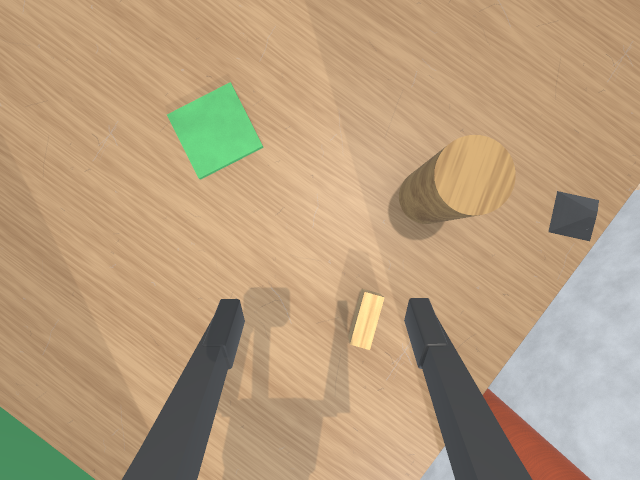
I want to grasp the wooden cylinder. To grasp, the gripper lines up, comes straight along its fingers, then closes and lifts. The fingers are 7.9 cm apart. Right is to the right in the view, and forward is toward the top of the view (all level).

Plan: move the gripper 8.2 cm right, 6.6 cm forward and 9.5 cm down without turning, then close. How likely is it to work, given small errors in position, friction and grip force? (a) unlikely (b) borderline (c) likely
a

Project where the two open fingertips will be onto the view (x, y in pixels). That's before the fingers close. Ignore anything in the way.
(376, 201) and (474, 200)

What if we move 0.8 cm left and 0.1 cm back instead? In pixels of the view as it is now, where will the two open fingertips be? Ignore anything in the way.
(226, 312) and (389, 311)

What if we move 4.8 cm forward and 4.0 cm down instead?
(261, 219) and (387, 217)

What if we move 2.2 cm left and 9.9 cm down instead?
(250, 282) and (345, 281)

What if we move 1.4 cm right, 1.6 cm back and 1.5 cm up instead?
(265, 355) and (450, 355)
